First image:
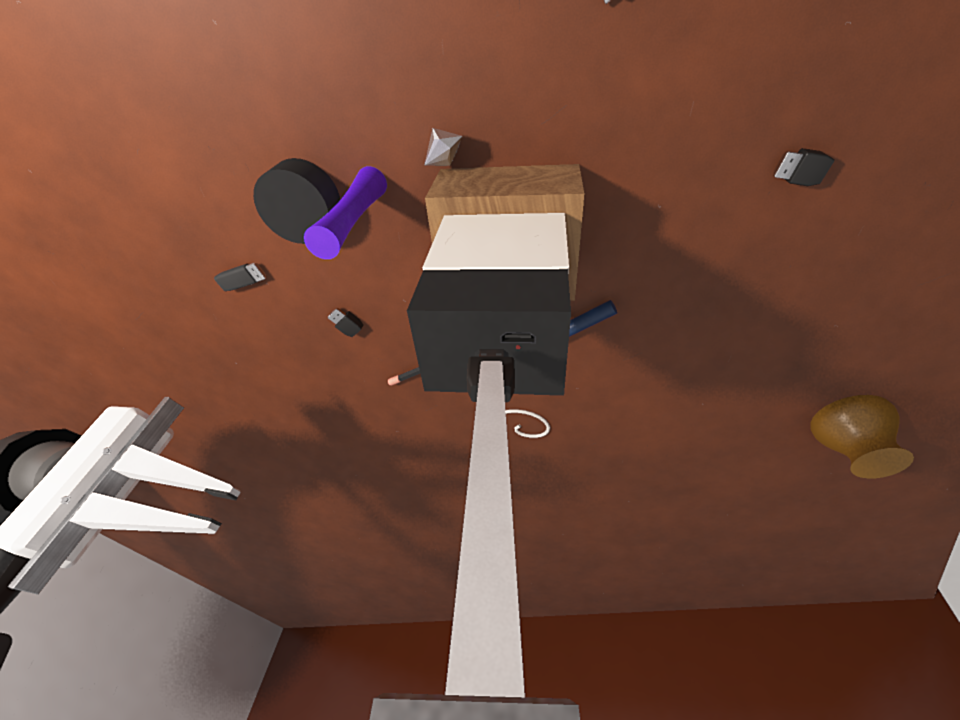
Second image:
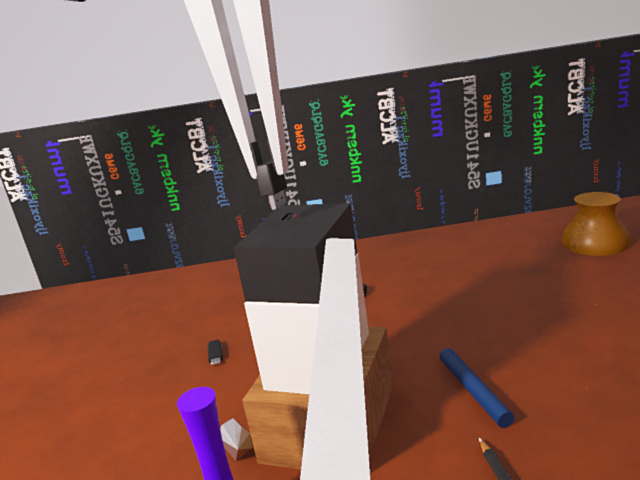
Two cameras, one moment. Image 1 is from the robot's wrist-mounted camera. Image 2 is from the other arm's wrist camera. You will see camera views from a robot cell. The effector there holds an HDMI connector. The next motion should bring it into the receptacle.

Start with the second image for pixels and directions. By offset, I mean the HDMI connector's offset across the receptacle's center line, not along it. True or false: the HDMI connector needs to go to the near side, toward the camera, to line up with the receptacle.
False

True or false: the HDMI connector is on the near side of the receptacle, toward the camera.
True

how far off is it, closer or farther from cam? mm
closer, 9.7 mm

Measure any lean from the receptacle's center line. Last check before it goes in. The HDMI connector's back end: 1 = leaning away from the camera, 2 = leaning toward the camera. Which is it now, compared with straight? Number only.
1

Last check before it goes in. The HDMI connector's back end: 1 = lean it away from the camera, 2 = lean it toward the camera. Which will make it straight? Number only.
2

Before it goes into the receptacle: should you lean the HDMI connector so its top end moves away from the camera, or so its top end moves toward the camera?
toward

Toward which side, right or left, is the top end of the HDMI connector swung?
left

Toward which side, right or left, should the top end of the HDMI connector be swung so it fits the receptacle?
right

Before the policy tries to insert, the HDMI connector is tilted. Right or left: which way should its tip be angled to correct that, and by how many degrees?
Left, 3 degrees

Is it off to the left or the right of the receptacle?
left
